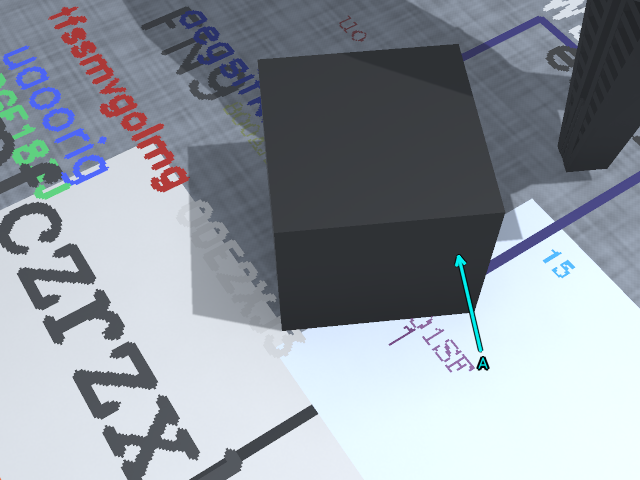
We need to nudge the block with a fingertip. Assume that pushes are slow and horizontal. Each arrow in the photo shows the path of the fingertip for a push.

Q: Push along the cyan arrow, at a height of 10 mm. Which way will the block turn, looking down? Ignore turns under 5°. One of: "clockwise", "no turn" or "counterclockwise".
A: counterclockwise
